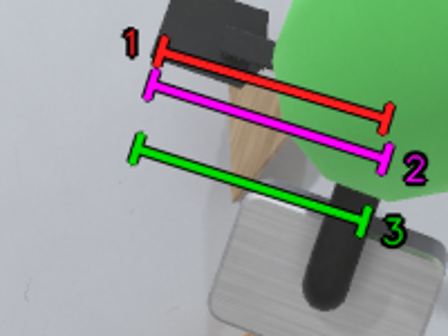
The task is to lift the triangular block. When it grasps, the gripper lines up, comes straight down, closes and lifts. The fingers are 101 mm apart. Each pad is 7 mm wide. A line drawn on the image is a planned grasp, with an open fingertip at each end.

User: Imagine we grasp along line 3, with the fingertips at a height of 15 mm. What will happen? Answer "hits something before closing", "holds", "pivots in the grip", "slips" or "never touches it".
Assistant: holds
